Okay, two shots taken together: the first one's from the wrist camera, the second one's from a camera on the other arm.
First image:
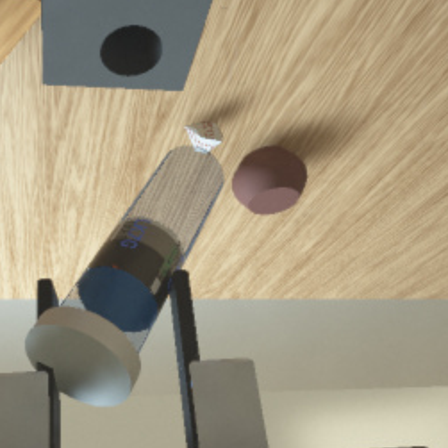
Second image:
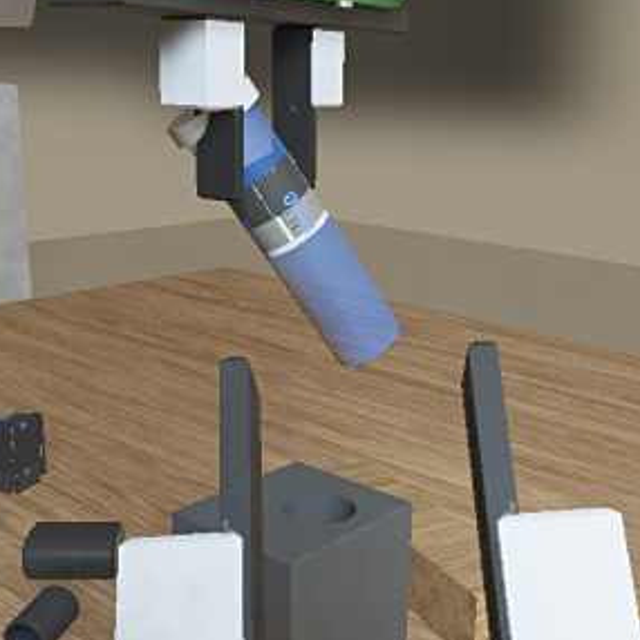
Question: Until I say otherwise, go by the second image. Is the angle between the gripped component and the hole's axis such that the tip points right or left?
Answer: Right

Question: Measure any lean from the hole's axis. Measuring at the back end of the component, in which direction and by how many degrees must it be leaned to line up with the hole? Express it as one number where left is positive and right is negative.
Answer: -33°

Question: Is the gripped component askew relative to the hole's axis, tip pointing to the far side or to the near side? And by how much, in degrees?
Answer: 13° to the far side

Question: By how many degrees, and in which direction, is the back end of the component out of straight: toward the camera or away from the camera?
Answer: 13°, toward the camera

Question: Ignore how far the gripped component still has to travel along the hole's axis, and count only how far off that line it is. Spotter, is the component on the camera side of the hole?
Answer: No

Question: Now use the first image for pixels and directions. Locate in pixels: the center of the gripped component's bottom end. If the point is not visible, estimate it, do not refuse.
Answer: [192, 174]

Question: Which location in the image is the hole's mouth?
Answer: [131, 52]

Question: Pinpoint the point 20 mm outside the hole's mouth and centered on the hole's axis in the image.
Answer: [136, 98]

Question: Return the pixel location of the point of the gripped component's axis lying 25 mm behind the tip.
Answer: [165, 218]

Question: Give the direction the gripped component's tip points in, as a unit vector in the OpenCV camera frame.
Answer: [0.40, -0.63, 0.67]

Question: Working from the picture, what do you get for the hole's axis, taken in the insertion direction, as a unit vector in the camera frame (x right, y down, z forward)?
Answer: [-0.06, -0.91, 0.41]

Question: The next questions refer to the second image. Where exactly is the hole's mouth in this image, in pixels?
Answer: [319, 508]

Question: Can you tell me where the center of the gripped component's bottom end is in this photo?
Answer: [371, 346]

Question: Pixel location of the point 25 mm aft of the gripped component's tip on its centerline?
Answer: [324, 276]

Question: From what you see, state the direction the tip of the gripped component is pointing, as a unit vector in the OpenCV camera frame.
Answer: [0.52, 0.75, 0.42]

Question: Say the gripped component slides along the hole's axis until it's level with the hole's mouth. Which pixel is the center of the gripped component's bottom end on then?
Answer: [366, 494]

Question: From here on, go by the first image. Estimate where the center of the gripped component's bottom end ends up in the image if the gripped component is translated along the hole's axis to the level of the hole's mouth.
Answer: [176, 63]

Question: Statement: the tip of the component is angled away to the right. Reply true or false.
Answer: true

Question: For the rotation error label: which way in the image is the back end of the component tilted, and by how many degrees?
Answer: Left, 22°
